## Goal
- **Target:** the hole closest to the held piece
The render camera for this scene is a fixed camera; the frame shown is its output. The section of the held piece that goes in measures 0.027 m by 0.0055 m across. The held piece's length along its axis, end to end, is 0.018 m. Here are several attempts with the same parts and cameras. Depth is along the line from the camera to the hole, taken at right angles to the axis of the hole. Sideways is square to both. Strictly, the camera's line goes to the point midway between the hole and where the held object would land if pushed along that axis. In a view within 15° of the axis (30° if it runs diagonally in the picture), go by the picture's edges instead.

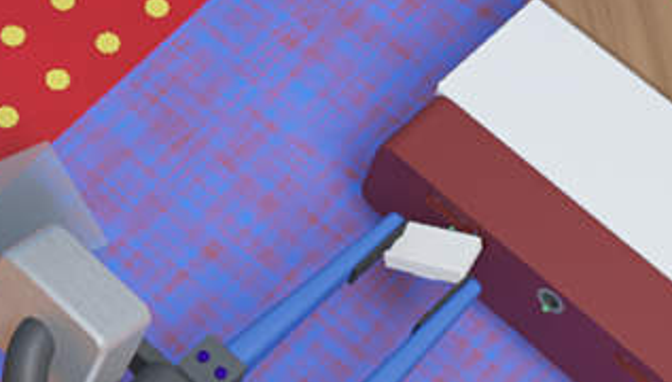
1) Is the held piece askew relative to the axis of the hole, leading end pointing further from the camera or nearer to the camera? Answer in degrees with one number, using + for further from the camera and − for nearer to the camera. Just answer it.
9
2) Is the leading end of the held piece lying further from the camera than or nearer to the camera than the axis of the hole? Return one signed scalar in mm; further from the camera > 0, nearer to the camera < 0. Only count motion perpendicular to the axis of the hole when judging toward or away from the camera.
2.7
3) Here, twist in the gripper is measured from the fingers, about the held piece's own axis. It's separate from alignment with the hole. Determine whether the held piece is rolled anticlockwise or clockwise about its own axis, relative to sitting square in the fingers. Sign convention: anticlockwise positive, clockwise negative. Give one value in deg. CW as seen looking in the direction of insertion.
27
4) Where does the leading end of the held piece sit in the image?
x=444, y=234
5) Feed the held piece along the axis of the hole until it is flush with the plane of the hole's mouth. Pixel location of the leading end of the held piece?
x=454, y=224

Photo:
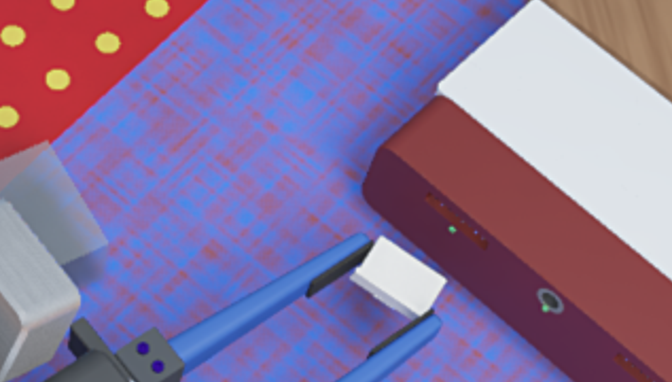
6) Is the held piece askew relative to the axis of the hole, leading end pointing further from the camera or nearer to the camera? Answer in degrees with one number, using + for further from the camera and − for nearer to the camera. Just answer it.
3
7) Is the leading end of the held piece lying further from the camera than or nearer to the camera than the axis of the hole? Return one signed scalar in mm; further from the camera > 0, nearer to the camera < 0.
2.2
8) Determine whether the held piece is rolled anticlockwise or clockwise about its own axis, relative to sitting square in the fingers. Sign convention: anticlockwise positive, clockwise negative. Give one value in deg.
-8
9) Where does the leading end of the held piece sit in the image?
x=411, y=260
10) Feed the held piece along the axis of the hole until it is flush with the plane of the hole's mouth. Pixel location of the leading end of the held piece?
x=452, y=221

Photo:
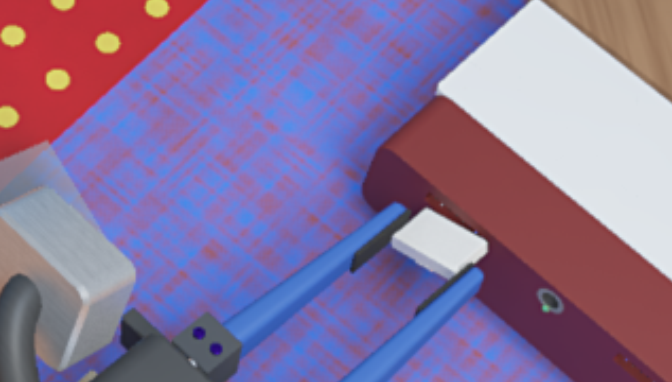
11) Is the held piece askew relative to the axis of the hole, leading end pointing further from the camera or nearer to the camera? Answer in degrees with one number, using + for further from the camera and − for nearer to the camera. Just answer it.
0
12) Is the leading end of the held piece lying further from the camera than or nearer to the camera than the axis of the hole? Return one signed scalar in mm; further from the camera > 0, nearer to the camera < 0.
1.7
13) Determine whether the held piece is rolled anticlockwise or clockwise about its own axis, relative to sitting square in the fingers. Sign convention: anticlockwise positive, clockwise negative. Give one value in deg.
17
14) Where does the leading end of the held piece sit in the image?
x=456, y=229
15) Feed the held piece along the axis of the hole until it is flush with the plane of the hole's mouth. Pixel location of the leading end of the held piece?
x=458, y=227

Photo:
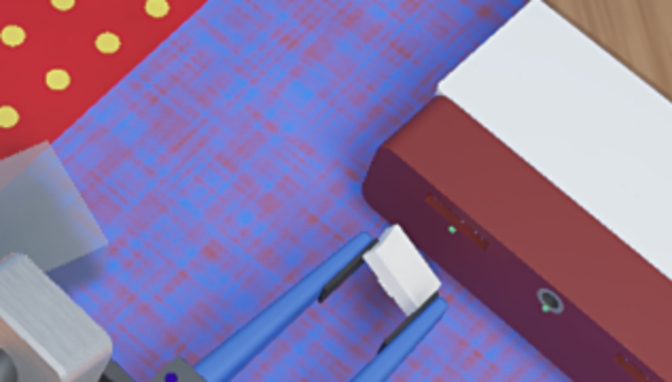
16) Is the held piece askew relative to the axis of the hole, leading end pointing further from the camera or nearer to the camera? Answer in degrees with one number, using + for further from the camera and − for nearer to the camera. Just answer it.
18
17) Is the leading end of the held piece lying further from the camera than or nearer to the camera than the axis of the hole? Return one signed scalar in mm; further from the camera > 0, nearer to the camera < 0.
9.3
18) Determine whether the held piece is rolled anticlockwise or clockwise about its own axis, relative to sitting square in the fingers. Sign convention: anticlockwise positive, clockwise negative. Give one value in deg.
-26
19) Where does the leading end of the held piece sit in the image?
x=413, y=256
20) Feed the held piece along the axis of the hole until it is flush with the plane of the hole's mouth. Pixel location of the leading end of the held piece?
x=444, y=228

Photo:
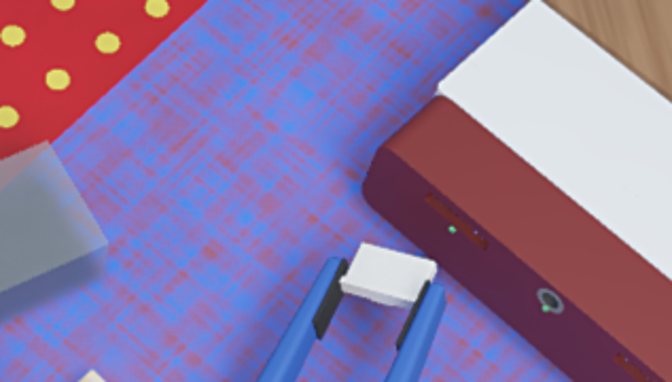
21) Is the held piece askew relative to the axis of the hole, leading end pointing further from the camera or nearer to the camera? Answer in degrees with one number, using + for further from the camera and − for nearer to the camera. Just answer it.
3
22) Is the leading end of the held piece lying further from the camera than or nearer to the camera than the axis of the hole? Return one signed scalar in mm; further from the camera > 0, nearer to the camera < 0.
4.5
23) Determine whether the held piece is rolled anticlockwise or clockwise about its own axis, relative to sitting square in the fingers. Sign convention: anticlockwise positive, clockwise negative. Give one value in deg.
-2
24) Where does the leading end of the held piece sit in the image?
x=399, y=256
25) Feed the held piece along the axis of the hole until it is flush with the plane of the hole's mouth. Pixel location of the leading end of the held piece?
x=442, y=216

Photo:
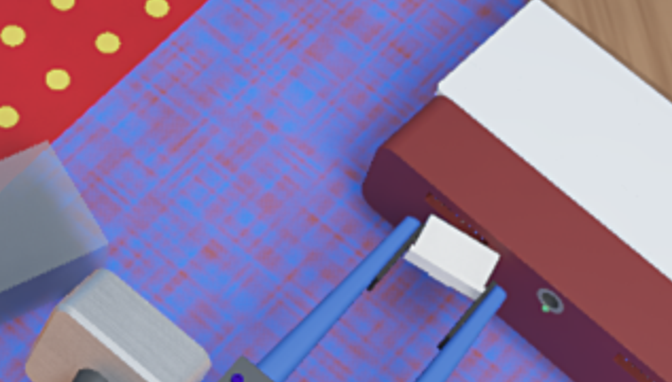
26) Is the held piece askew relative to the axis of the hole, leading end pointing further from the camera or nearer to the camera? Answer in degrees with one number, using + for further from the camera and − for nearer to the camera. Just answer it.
8
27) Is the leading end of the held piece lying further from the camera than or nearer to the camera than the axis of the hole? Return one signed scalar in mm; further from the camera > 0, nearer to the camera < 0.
-1.6
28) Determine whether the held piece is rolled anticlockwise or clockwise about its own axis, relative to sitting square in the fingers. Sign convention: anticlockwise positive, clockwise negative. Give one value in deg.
0
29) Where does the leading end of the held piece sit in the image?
x=462, y=238
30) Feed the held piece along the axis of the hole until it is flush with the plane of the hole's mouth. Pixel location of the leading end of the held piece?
x=470, y=231

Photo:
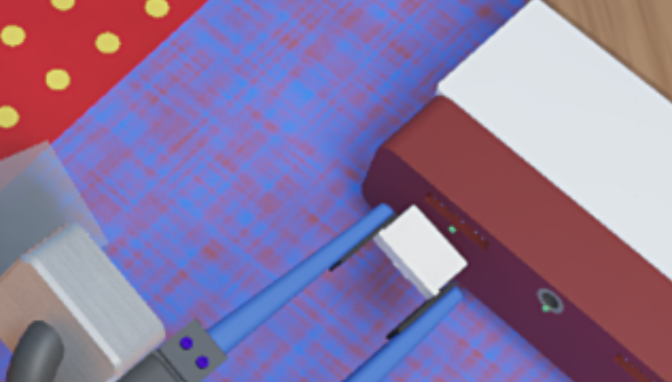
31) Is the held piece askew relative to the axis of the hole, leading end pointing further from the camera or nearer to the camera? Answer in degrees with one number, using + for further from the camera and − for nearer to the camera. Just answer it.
-1
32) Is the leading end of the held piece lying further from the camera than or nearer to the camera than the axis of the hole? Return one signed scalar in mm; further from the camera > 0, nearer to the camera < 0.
-2.4
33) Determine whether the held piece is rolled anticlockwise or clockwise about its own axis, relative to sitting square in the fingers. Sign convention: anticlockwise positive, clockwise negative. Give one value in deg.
4
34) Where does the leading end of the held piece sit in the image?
x=437, y=236
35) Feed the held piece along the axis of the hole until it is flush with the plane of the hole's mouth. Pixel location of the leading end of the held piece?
x=458, y=217
